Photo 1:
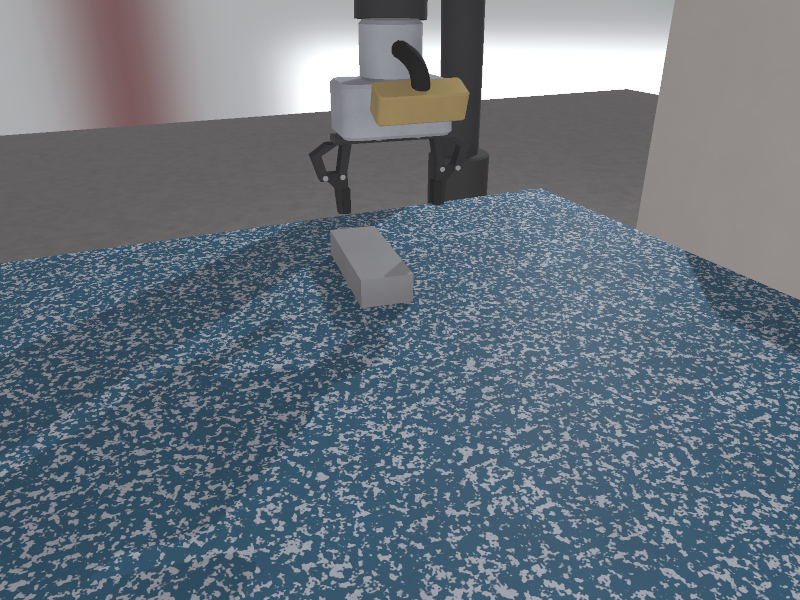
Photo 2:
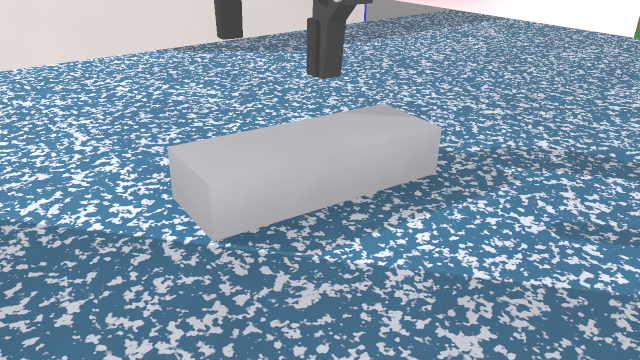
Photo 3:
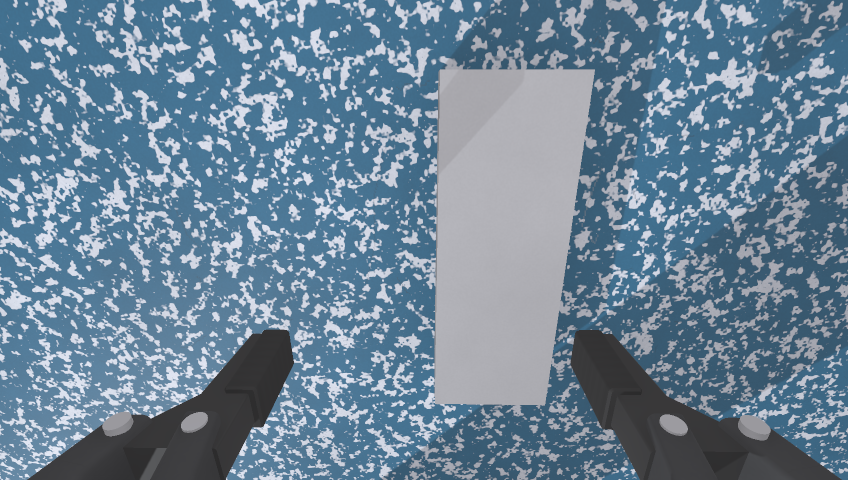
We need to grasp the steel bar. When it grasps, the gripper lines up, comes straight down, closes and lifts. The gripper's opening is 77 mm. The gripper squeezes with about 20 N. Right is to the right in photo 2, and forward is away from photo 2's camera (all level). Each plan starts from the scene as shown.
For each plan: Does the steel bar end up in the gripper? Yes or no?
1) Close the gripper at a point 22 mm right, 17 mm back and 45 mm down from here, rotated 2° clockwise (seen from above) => Yes
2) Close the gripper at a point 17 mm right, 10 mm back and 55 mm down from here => Yes
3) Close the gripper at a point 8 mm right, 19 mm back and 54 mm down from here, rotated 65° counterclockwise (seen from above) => No
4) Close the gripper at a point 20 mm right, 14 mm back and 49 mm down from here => Yes
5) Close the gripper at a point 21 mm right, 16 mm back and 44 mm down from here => Yes
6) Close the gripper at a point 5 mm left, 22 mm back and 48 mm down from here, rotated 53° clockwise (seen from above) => No
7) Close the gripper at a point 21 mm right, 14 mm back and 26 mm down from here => No
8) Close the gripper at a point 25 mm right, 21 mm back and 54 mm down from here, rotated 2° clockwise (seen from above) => Yes
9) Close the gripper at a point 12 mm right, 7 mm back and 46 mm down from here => Yes
